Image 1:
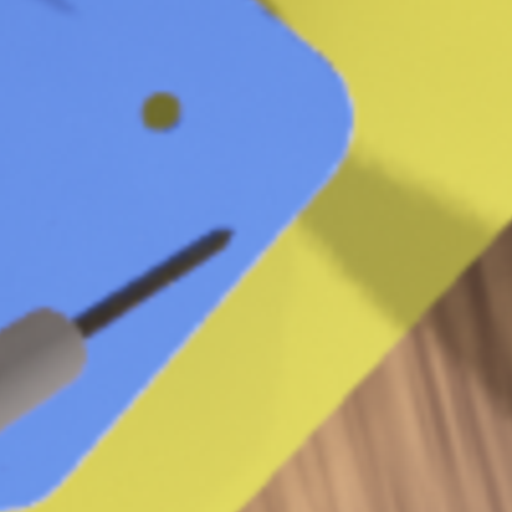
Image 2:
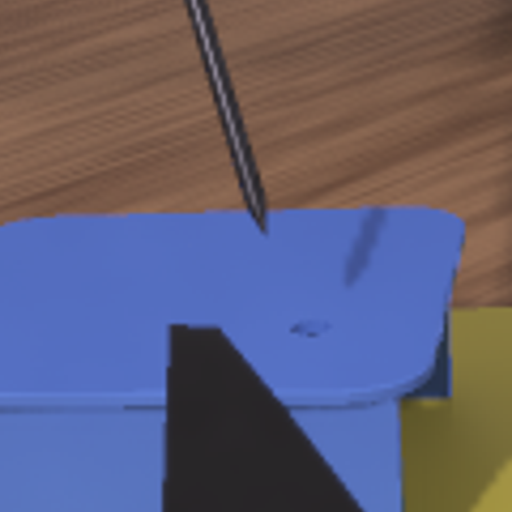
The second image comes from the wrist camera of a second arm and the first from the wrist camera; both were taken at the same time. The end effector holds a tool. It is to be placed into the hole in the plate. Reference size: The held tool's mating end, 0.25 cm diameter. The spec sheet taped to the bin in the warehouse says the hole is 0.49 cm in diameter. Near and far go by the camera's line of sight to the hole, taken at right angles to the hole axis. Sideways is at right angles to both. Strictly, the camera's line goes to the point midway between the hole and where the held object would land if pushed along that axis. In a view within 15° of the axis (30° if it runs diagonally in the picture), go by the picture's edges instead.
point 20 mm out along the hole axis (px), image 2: (299, 168)
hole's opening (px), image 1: (161, 112)
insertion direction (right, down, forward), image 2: [0.09, 0.92, 0.38]
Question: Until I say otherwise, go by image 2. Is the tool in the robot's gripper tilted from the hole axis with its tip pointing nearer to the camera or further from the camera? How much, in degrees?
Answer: nearer, 29°
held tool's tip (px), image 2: (266, 235)
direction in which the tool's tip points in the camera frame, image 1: [0.53, -0.40, 0.75]
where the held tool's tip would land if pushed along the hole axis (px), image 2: (275, 359)
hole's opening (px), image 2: (311, 327)
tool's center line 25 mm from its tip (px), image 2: (205, 32)
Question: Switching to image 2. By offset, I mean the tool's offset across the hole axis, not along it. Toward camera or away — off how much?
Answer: 10 mm toward the camera.
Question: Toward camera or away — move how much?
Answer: 10 mm away from the camera.
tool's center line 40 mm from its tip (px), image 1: (54, 344)
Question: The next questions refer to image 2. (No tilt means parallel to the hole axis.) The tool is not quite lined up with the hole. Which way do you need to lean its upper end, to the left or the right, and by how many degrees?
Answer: To the right, 12°
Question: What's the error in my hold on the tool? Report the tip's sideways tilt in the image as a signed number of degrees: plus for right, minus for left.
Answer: 12°
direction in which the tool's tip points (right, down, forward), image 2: [0.28, 0.95, -0.12]
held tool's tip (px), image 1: (233, 230)
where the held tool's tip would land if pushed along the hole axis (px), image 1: (217, 185)
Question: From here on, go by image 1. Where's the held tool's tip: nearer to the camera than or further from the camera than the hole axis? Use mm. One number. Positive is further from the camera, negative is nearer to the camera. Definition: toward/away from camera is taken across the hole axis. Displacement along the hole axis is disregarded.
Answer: 10
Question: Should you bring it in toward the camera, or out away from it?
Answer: In toward the camera
